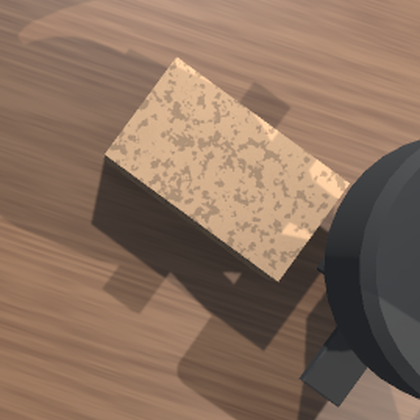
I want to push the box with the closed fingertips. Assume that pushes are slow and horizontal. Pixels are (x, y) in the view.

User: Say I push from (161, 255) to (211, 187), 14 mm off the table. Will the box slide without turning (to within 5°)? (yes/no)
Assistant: yes
